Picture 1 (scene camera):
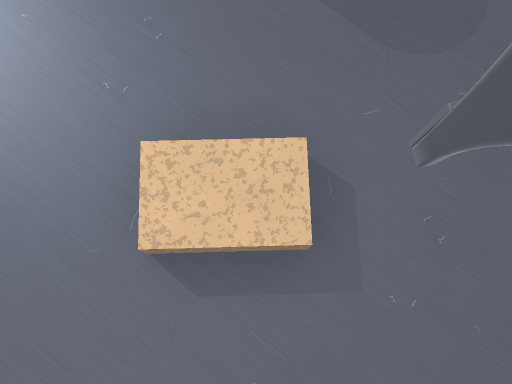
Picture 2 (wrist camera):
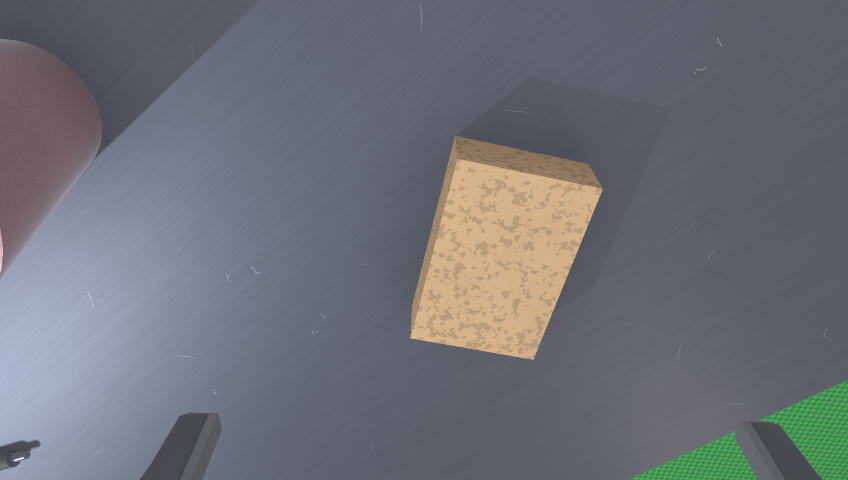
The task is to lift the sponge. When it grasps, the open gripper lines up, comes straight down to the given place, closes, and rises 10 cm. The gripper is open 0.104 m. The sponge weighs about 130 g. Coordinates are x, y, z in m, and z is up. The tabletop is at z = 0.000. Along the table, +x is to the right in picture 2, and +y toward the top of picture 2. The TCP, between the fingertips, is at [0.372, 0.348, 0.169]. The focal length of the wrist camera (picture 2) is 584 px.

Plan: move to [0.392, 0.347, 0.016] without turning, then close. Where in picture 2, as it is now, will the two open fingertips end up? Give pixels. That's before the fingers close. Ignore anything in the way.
[378, 148] and [621, 151]

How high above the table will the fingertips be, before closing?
0.016 m

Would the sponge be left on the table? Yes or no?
Yes
